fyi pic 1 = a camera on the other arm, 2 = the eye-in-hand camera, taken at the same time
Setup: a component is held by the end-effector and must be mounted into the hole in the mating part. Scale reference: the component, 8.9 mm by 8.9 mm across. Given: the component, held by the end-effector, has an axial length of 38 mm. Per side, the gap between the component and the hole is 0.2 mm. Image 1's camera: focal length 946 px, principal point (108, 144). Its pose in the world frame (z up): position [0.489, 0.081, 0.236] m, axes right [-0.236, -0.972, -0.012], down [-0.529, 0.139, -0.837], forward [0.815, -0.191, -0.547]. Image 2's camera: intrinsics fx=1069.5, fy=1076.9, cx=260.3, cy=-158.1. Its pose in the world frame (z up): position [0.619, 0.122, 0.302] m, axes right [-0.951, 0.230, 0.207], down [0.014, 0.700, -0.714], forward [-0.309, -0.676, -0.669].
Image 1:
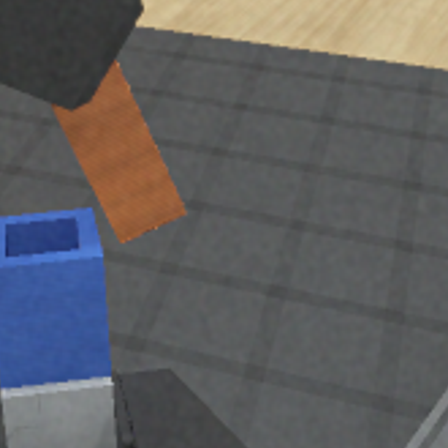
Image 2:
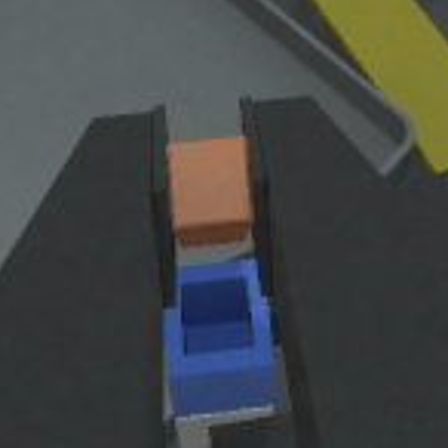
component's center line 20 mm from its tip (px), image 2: (210, 198)
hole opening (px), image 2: (216, 315)
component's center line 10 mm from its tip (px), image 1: (116, 148)
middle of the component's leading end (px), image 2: (210, 211)
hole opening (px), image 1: (42, 236)
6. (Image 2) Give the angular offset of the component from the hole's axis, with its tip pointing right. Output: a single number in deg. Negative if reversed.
0
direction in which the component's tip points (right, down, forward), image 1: [0.41, 0.84, 0.37]
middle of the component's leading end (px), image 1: (148, 215)
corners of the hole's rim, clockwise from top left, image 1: (4, 224), (75, 217), (81, 249), (5, 257)
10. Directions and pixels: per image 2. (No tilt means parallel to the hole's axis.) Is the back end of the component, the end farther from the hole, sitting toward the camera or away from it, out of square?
Toward the camera
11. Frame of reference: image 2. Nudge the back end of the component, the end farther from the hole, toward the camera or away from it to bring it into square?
Away from it
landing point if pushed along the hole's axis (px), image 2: (210, 216)
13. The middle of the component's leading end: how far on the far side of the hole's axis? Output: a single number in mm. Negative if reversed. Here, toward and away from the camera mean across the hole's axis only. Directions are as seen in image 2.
13.6
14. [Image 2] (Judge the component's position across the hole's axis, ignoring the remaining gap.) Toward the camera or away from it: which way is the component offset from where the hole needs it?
Away
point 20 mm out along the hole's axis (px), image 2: (210, 251)
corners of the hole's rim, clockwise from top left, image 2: (179, 284), (247, 276), (254, 347), (183, 355)
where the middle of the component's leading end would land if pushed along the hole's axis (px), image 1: (149, 226)
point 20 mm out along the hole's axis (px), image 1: (27, 83)
